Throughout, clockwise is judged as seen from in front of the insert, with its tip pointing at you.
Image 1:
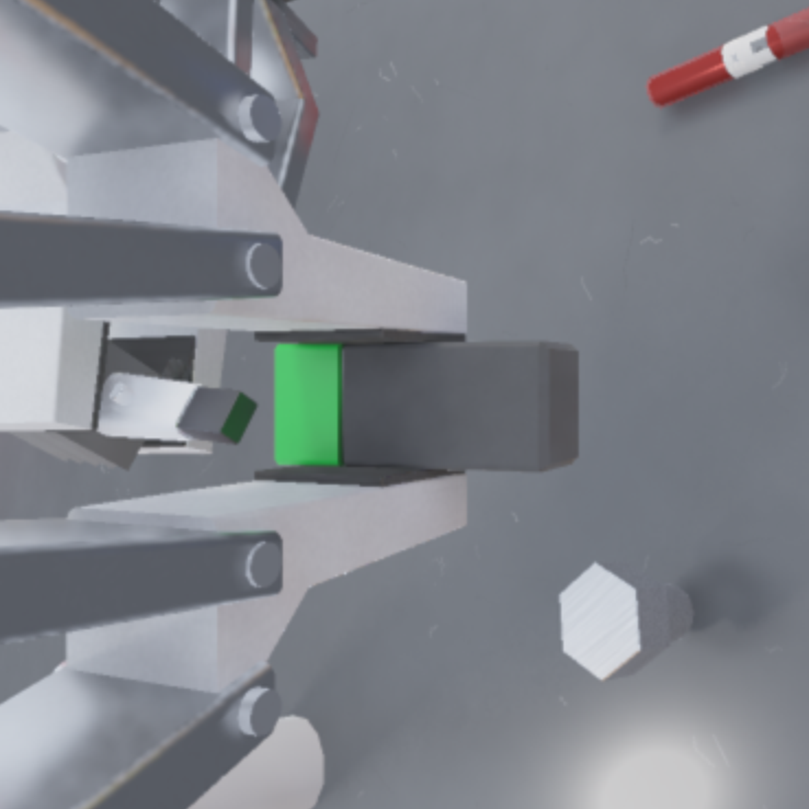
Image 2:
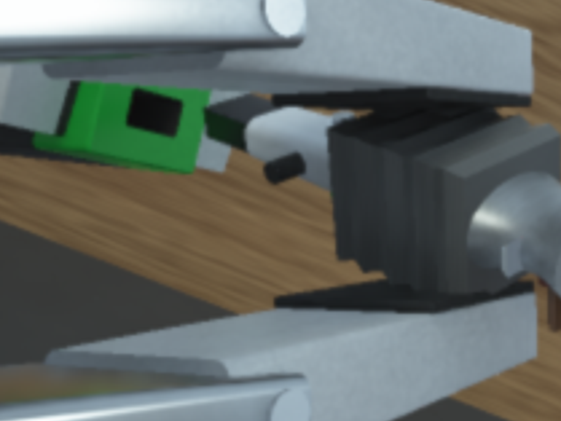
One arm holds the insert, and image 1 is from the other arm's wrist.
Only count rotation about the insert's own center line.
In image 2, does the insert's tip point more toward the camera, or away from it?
Away
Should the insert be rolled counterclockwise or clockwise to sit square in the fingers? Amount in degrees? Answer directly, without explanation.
18° counterclockwise
